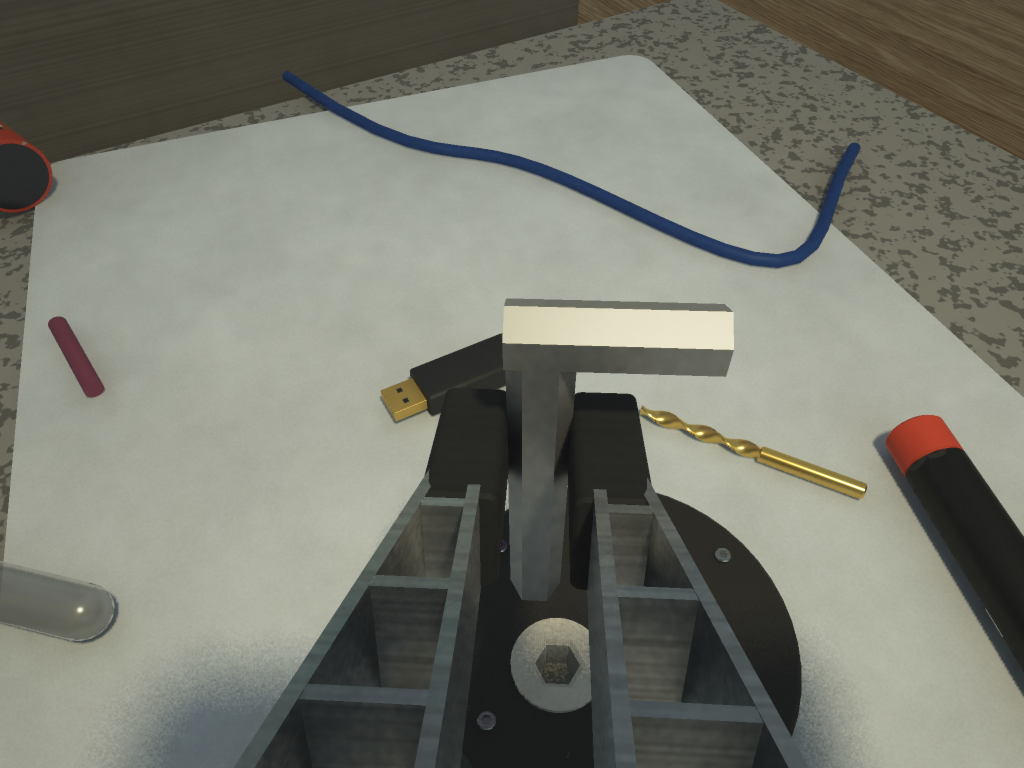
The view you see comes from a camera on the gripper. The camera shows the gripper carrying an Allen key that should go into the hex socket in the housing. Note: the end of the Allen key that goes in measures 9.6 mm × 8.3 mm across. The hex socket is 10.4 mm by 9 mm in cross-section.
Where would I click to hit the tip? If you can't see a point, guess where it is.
(535, 582)

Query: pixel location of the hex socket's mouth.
(557, 662)

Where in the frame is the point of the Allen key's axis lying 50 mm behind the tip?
(539, 417)

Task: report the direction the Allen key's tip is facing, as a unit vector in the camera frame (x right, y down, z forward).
[0.01, 0.67, 0.75]

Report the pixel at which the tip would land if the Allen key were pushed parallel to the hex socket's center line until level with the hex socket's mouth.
(533, 659)

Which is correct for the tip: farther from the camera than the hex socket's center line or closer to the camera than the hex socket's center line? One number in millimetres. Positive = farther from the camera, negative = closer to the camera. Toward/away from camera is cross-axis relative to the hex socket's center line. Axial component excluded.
0

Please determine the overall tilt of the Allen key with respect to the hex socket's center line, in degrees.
0°
